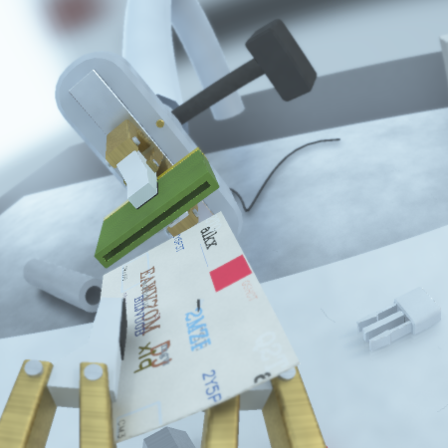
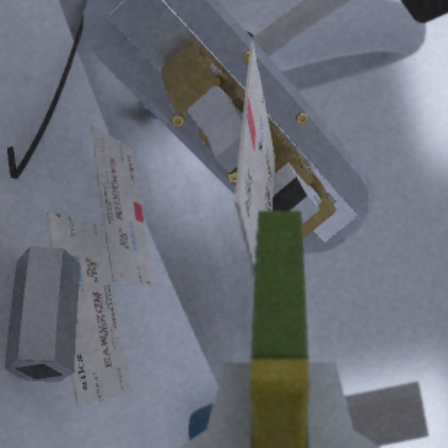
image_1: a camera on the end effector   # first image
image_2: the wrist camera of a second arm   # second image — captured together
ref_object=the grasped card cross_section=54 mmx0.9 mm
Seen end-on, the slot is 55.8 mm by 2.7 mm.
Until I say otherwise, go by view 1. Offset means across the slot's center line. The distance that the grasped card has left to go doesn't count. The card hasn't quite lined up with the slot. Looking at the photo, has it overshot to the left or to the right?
It has overshot to the right.
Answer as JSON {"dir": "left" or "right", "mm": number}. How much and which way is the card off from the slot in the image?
{"dir": "right", "mm": 2.5}
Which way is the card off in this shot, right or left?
It's off to the right.
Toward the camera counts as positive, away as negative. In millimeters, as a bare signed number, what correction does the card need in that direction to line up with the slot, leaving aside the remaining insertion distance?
4.4
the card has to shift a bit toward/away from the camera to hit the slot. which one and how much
toward, 4.4 mm
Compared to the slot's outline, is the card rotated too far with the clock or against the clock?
with
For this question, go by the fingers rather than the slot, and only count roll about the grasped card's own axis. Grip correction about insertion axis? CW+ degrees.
+30.4°
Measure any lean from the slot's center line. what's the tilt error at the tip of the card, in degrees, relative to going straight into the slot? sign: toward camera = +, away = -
-1.9°
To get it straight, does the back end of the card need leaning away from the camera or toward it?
Away from the camera
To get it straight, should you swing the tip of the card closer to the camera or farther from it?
closer
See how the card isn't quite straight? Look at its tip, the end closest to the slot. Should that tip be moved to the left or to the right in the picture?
Right
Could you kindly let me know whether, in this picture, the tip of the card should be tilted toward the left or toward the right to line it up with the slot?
The tip should be tilted toward the right.
